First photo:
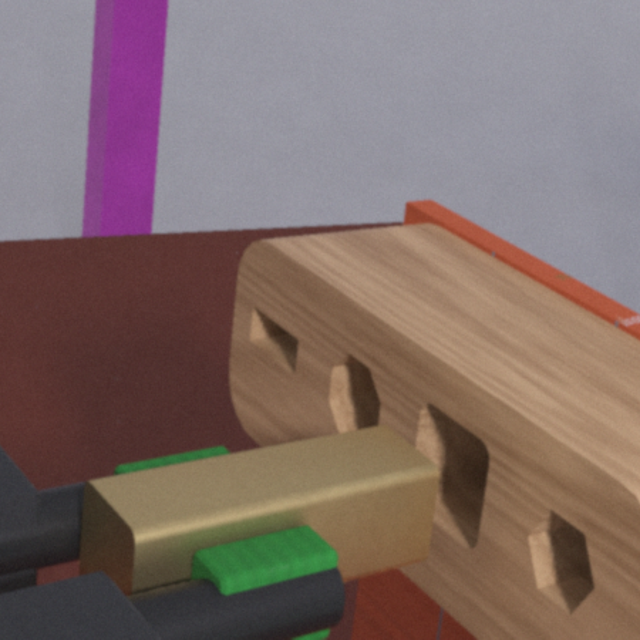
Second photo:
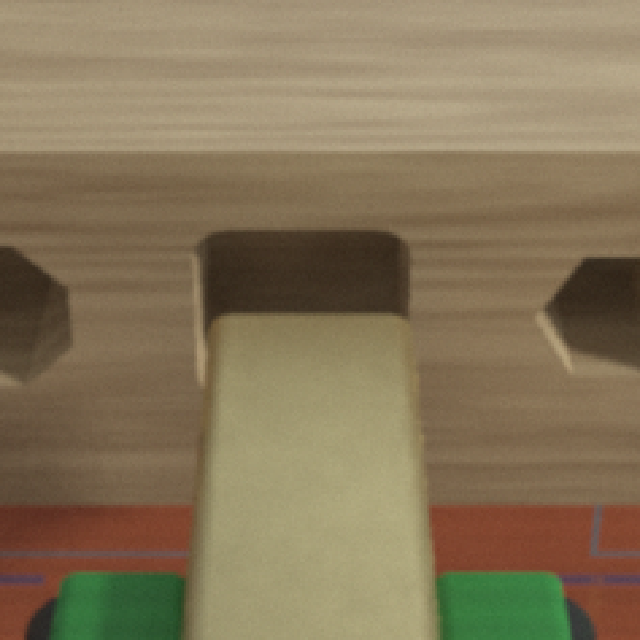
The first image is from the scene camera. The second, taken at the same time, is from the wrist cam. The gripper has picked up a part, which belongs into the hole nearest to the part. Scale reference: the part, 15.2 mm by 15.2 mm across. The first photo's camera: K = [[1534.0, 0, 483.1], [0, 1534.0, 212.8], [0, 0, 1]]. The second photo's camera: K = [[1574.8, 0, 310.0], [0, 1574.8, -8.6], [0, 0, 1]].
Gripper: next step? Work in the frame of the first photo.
Move the part 1.0 mm toward the top of the picture. Then push it straight in.
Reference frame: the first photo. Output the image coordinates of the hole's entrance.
[448, 475]
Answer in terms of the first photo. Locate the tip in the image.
[403, 492]
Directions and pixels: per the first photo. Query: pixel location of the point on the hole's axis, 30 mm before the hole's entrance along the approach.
[265, 516]
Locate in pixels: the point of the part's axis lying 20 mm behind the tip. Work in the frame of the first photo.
[279, 520]
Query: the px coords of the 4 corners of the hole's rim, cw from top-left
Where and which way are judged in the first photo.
[422, 396], [491, 447], [475, 556], [408, 500]
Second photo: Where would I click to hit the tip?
[310, 394]
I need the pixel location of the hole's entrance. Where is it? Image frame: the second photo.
[302, 317]
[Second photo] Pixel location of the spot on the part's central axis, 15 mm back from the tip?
[310, 546]
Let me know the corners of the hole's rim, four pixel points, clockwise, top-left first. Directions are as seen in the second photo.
[192, 230], [412, 230], [406, 400], [199, 400]
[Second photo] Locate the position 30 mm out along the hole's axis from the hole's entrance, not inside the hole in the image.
[300, 620]
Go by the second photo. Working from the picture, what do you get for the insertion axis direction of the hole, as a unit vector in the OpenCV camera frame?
[0.00, -0.46, 0.89]
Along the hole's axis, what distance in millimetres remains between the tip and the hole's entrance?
8.3 mm
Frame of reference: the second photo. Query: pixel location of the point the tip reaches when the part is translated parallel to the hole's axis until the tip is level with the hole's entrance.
[310, 324]
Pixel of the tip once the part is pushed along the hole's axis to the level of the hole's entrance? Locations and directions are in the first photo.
[450, 481]
